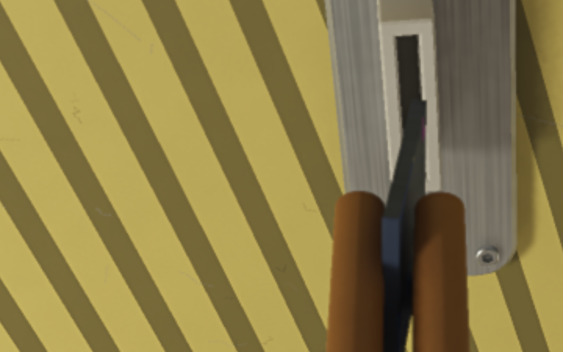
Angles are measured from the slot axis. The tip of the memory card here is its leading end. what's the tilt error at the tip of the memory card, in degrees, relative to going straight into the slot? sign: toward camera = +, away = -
-5.1°
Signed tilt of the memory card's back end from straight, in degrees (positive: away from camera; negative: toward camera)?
-5.1°
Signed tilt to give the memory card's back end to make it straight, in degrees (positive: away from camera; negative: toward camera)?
+5.1°
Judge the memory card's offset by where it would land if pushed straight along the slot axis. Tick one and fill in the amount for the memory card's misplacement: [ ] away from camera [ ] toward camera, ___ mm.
Away from camera, 0.6 mm
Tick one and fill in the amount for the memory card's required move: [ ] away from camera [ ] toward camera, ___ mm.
Toward camera, 0.6 mm
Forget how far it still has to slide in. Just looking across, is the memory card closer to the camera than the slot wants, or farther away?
farther away
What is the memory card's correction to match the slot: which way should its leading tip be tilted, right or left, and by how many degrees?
Left, 8.4 degrees
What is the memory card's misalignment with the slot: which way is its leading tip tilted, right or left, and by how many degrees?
Right, 8.4 degrees
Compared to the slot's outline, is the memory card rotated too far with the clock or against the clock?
with
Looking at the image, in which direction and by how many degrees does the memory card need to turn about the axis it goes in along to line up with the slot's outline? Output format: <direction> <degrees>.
counterclockwise 3.9
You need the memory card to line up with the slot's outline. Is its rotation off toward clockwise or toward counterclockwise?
It's off toward clockwise.
